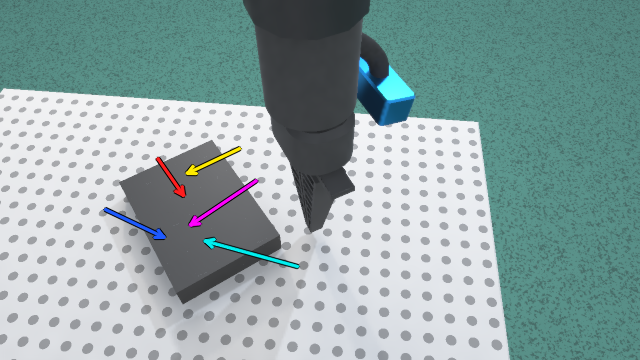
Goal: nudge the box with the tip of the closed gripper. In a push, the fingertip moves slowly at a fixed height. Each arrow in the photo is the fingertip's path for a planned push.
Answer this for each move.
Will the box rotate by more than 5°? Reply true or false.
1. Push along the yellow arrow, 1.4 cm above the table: true
